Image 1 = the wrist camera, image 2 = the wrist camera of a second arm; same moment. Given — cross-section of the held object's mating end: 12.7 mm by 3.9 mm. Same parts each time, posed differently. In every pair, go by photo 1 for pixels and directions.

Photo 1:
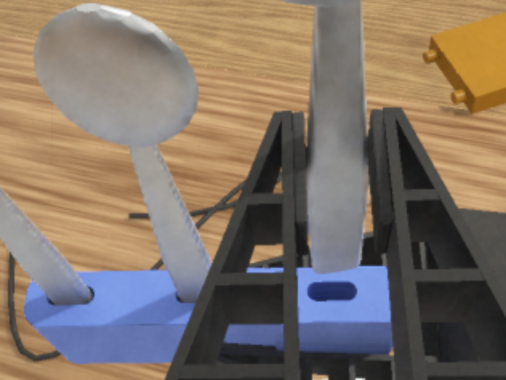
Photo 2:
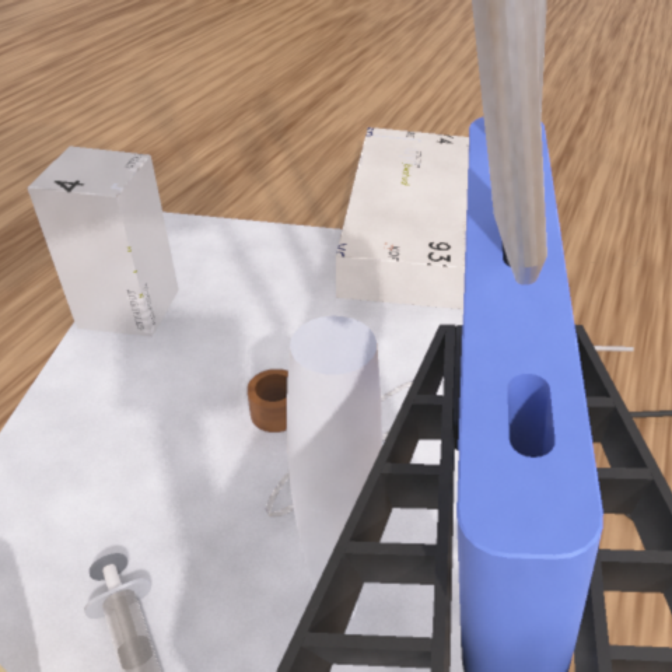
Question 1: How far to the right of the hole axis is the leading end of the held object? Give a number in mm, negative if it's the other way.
1
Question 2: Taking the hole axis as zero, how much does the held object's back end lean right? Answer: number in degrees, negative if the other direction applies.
-1
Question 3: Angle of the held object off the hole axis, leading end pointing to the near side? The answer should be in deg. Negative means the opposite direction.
-6
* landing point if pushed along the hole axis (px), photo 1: (334, 298)
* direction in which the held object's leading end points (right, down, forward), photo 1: [0.10, 0.43, 0.90]

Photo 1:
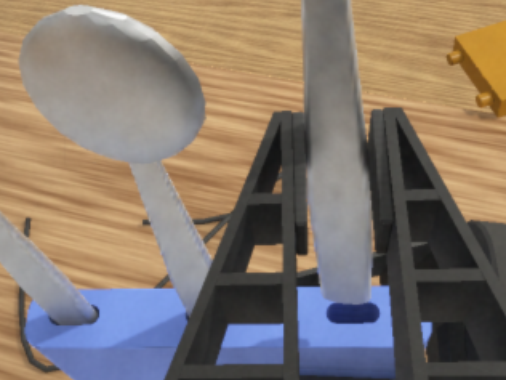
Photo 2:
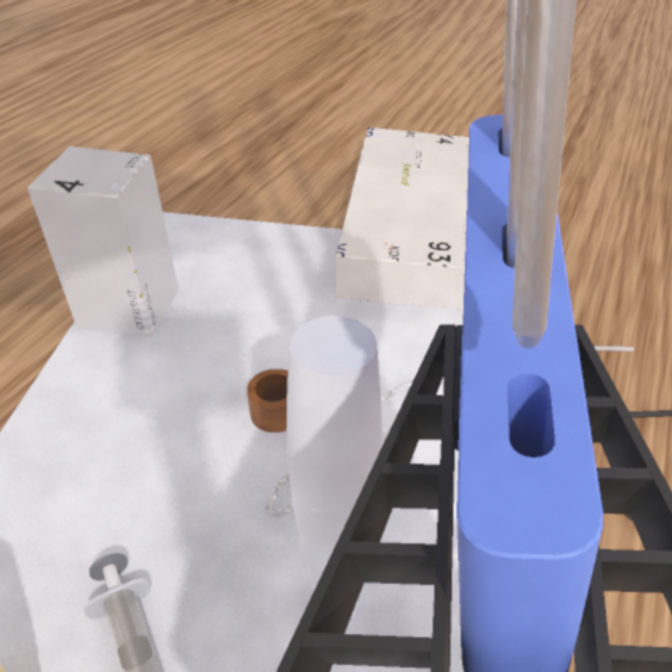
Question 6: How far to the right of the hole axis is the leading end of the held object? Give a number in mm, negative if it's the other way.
-2
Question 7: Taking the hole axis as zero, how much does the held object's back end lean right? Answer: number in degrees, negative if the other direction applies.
-2
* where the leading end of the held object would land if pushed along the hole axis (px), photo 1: (346, 315)
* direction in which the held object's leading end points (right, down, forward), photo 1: [0.13, 0.52, 0.84]

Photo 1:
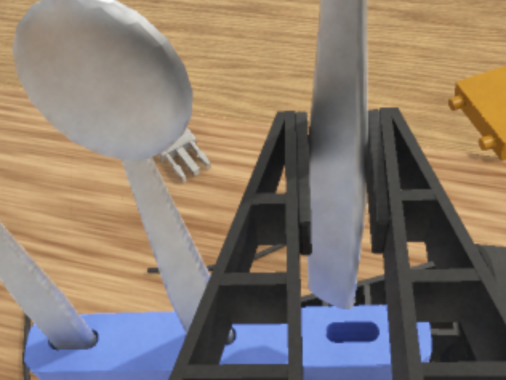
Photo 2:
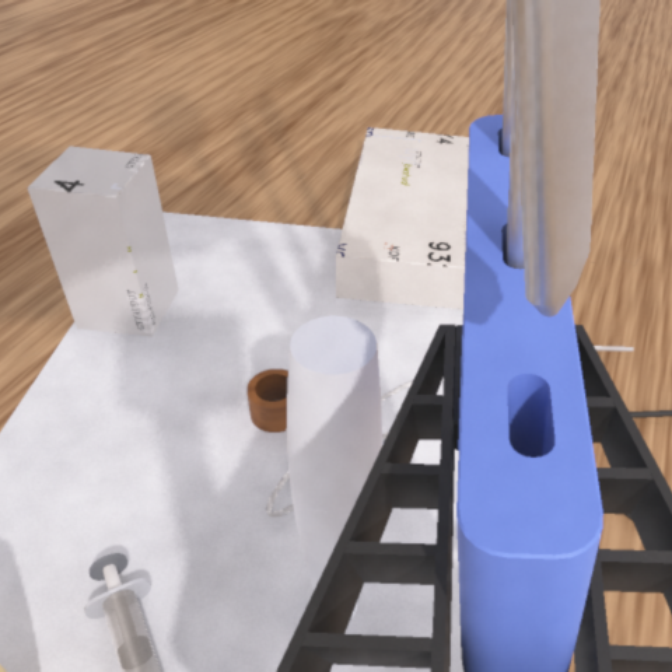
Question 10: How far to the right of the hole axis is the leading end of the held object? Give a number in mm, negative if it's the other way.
-5
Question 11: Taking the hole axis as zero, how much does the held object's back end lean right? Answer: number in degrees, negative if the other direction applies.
2
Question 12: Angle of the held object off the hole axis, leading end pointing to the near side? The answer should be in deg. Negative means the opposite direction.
-5
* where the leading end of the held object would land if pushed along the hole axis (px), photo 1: (332, 322)
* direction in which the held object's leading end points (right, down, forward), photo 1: [0.07, 0.52, 0.85]

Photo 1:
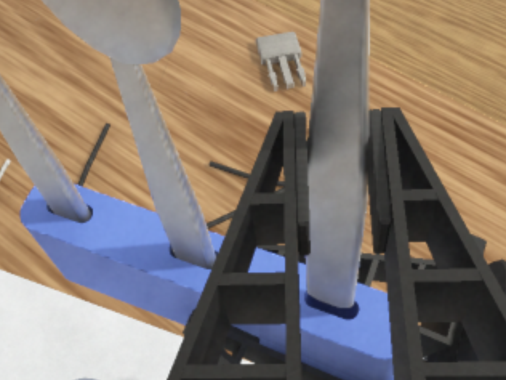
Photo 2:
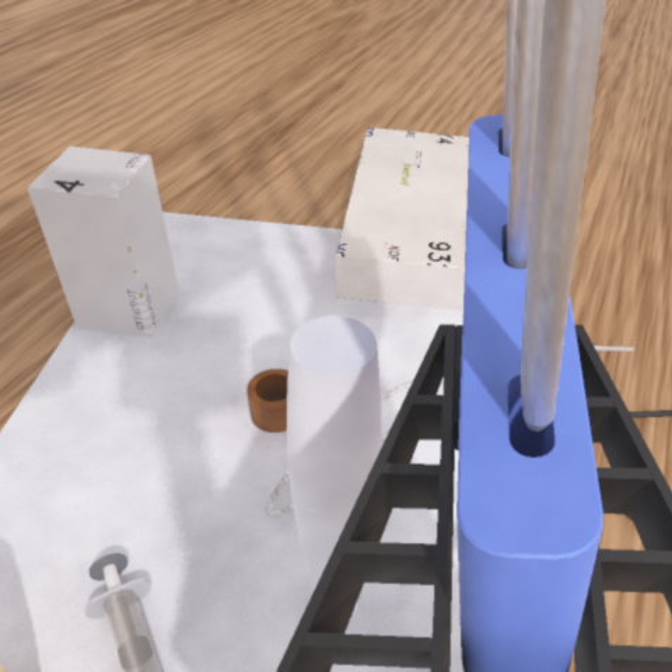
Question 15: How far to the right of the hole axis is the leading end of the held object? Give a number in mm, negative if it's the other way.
0
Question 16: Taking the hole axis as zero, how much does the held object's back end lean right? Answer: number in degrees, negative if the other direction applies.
0
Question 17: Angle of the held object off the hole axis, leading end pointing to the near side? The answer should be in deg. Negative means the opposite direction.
0
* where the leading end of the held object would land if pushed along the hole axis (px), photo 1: (329, 299)
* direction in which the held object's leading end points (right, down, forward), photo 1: [0.07, 0.52, 0.85]

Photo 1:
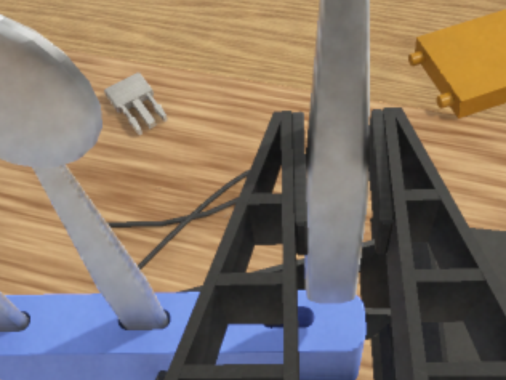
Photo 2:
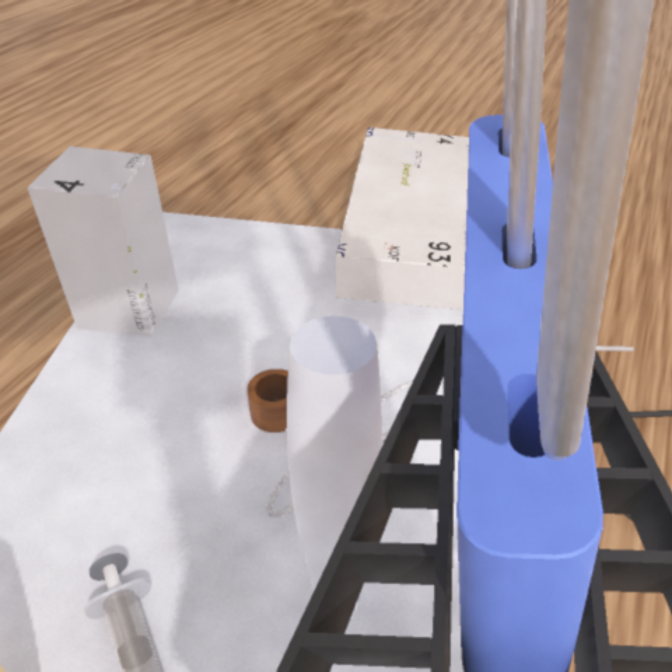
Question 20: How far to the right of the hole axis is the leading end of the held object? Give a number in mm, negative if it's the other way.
12
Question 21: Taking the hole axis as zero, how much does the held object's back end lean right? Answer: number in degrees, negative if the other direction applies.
0
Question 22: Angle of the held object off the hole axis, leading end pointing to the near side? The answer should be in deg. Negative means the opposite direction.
0
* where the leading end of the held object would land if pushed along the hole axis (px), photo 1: (330, 311)
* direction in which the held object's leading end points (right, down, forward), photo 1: [0.07, 0.52, 0.85]
